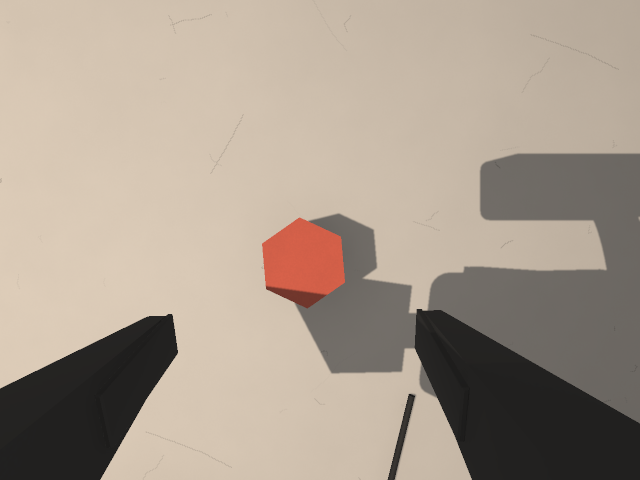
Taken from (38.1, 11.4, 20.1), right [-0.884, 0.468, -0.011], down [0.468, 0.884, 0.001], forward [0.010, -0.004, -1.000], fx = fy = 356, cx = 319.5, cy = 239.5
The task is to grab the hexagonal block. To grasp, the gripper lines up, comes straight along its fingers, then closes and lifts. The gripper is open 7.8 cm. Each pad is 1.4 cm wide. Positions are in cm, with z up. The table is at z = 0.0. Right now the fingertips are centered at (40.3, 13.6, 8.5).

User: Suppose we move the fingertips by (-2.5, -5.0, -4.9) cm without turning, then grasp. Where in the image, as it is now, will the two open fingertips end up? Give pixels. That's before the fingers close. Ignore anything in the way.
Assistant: (217, 185) and (386, 181)

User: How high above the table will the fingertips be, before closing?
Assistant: 3.6 cm

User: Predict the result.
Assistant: The fingers miss it, and close on air.

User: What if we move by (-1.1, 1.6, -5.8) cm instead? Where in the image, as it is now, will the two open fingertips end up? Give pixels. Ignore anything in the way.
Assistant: (259, 319) and (419, 316)

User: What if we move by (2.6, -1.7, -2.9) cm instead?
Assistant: (129, 307) and (321, 303)
